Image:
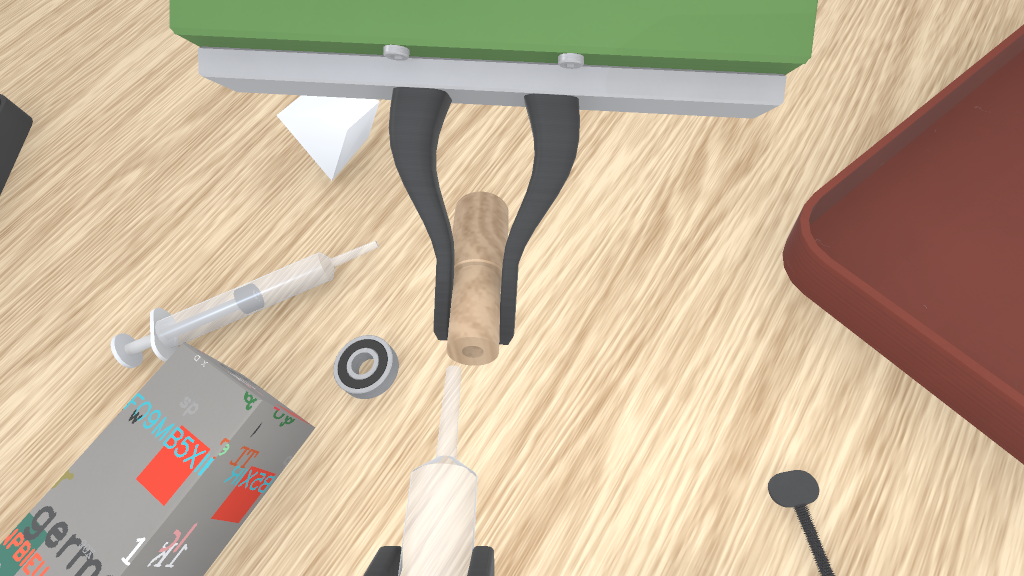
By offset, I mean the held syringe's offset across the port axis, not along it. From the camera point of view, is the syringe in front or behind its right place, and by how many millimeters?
In front, 1.3 mm
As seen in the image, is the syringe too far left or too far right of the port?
Too far left
